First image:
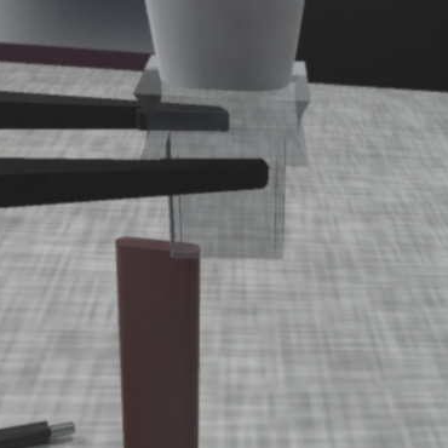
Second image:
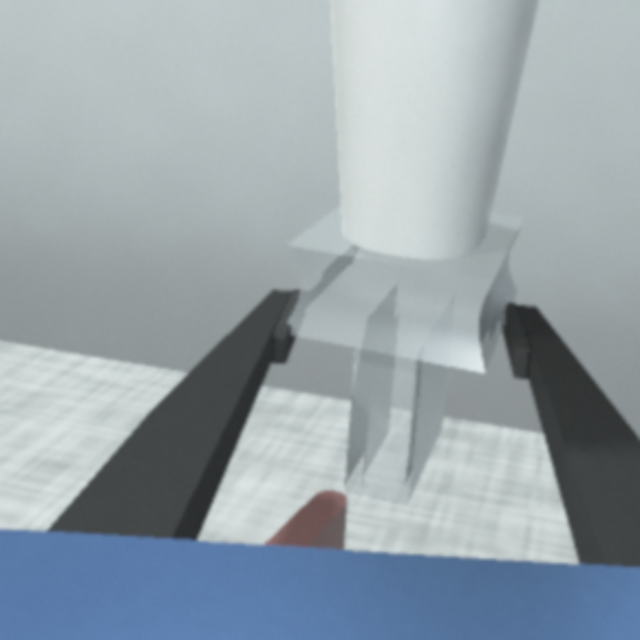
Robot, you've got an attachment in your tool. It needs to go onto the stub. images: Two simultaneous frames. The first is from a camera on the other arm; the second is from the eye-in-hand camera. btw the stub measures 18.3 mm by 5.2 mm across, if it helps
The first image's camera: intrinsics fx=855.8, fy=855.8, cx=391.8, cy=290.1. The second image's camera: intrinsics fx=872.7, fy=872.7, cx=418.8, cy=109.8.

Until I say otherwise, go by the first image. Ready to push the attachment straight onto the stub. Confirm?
Not yet. Roll the attachment 9 degrees clockwise, as seen from its tail end. Shift the attachment 14.6 mm left and 9.5 mm away from the camera. Then push it straight on.
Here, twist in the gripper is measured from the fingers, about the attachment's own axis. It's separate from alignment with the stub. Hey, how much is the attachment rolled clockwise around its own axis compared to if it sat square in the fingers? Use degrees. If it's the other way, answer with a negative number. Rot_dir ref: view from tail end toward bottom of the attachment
14
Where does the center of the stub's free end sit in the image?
(158,244)
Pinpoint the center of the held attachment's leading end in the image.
(228,249)
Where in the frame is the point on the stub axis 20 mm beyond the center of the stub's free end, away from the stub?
(156,156)
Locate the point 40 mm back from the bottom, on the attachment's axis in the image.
(226,56)
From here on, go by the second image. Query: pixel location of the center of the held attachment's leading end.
(396,457)
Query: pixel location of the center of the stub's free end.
(306,523)
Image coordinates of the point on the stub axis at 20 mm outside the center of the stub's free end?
(314,386)
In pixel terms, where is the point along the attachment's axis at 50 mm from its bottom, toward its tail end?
(425,138)
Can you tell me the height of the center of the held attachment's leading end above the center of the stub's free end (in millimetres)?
3.5 mm
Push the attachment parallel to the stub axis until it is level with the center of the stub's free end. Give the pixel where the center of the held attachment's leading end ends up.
(394,478)
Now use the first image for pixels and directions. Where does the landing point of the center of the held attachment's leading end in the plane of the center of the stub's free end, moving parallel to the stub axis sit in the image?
(228,264)
